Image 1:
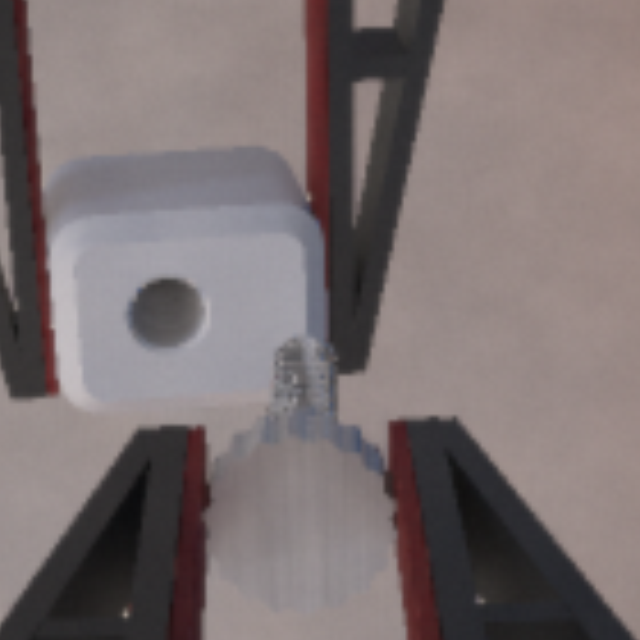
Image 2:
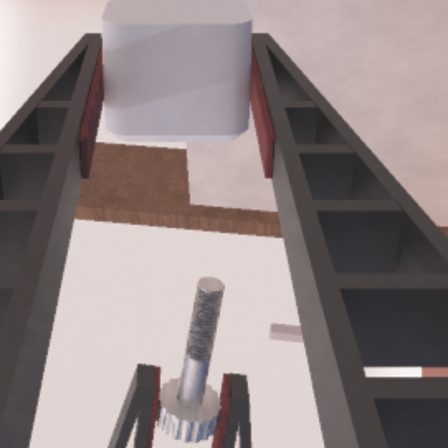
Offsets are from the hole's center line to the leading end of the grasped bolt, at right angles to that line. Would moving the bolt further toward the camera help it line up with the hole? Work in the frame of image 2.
No
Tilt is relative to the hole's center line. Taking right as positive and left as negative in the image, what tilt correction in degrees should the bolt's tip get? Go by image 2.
-9°
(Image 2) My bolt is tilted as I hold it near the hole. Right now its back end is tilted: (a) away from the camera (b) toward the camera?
b
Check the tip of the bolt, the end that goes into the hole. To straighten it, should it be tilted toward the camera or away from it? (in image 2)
Toward the camera
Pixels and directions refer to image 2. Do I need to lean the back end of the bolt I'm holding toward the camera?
No.
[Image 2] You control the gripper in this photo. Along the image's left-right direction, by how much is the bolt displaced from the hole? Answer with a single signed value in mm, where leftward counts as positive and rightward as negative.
-8.2 mm
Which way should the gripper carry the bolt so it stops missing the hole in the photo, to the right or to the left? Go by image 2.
It should carry it to the left.
